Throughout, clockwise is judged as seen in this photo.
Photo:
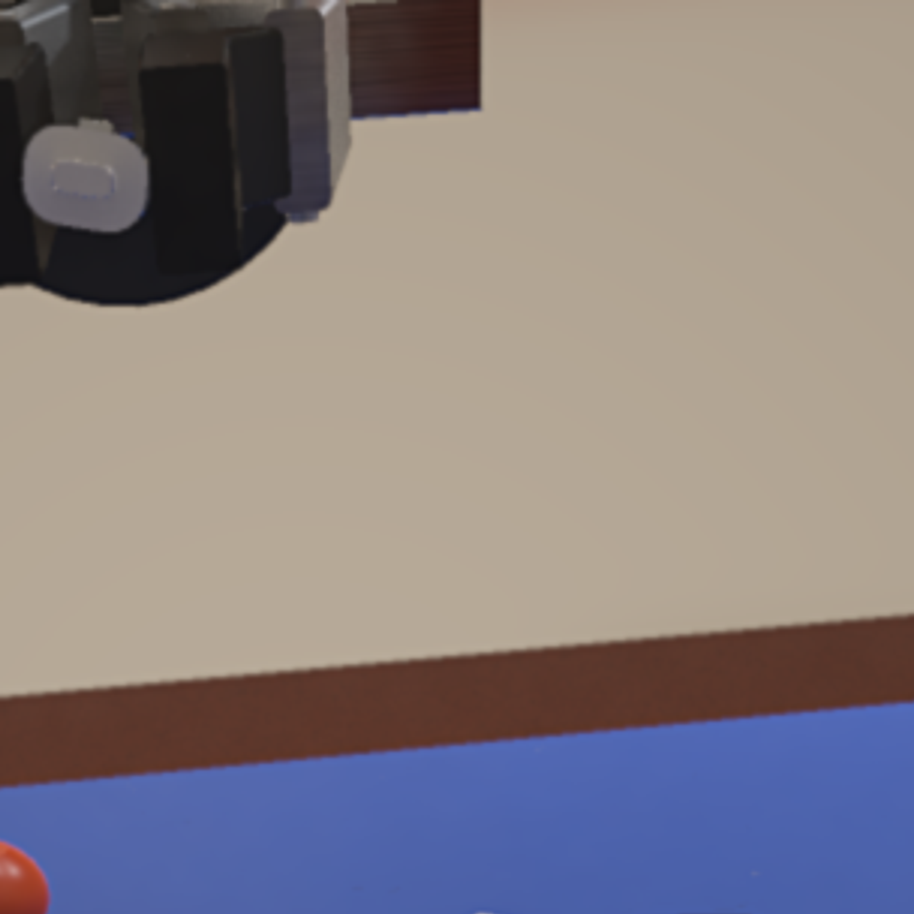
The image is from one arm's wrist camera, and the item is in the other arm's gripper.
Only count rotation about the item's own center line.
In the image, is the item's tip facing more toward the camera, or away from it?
Toward

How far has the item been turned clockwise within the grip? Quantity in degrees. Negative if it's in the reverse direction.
12.5

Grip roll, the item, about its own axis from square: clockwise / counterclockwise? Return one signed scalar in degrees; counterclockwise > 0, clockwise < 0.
-12.5
